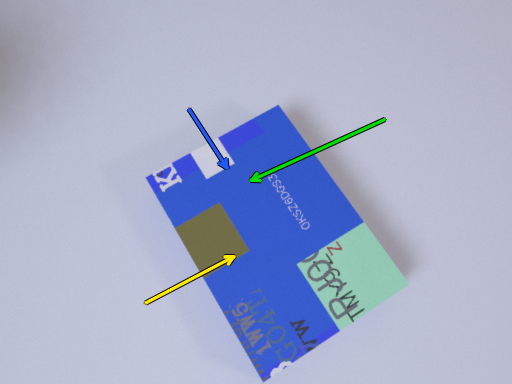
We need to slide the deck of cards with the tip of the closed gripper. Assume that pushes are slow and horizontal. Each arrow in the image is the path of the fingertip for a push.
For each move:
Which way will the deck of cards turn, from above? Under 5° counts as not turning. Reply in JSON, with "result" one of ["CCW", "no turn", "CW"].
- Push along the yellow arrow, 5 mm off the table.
{"result": "no turn"}
